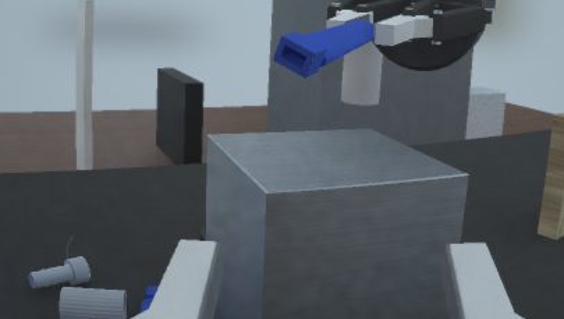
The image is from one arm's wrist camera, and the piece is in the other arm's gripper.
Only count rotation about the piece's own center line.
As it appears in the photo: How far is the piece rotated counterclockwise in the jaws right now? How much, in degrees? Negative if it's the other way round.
-22
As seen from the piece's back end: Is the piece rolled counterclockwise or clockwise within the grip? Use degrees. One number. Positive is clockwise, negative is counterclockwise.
-22
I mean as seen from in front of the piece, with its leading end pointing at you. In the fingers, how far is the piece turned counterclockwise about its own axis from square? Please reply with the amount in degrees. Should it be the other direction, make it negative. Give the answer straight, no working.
-22
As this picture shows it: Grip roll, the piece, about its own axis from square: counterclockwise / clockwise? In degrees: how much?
Clockwise, 22 degrees
